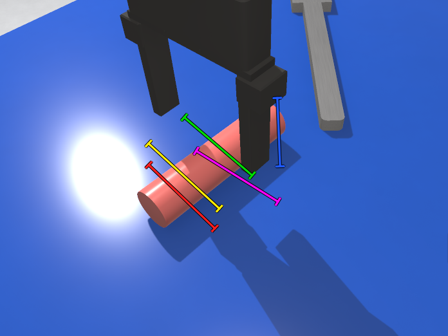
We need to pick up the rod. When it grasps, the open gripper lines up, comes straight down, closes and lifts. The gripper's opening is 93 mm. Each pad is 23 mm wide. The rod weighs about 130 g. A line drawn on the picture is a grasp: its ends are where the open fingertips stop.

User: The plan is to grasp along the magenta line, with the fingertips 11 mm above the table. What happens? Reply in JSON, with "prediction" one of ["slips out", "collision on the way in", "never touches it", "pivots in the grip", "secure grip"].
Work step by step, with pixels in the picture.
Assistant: Open fingertips: (196, 150) and (277, 201)
Way in: clear.
The fingers overlap it by 24 mm from their tips.
Width at the pads: 35 mm
Once gripped, the pads press on it head-on.
Weight: about 130 g
Center of mass: (216, 160), 1 mm horizontally from the middle of where it's gripped
The pads can hold that.
Answer: {"prediction": "secure grip"}
